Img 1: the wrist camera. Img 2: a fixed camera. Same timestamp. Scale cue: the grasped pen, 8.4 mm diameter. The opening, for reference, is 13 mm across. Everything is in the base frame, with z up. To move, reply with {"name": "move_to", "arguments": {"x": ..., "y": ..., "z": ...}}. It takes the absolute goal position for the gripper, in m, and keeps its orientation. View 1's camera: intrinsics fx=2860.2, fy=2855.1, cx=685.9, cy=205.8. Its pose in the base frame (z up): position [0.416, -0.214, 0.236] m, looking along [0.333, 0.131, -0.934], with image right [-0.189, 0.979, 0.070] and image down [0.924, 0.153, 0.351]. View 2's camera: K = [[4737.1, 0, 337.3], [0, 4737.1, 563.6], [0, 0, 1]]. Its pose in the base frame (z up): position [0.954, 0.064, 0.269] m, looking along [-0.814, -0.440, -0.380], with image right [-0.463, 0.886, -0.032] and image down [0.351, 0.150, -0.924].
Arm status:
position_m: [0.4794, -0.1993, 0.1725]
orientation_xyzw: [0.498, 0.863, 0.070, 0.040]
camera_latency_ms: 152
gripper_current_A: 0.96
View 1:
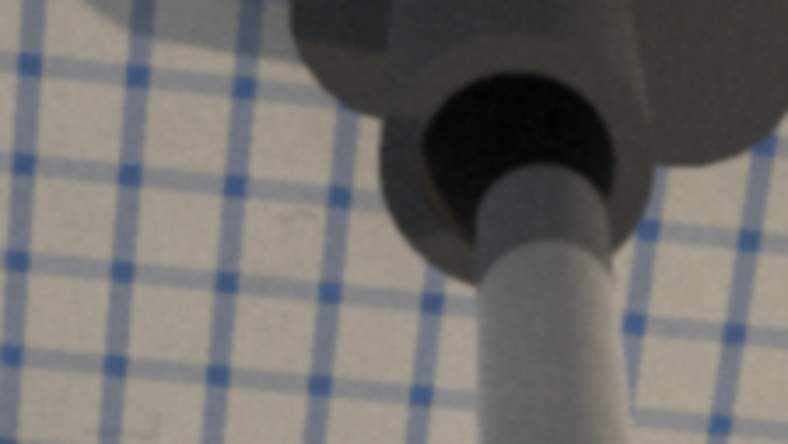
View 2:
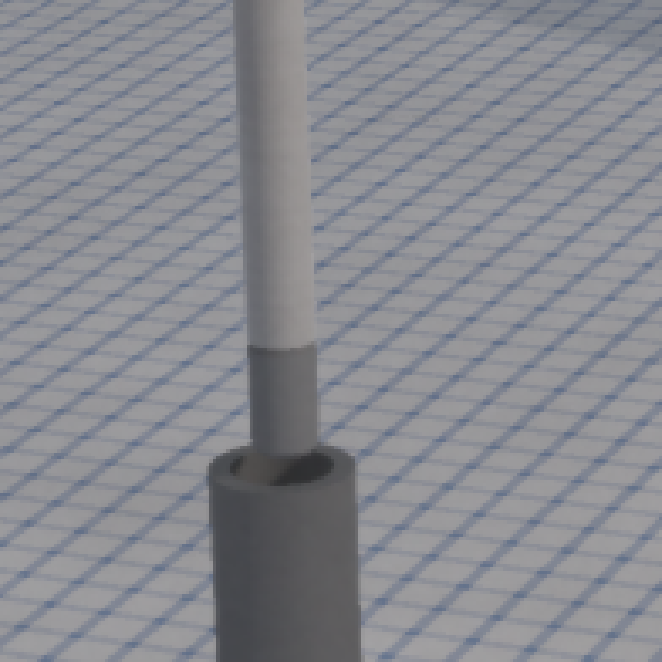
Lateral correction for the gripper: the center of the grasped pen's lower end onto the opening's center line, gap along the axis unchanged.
{"name": "move_to", "arguments": {"x": 0.4771, "y": -0.2013, "z": 0.1725}}
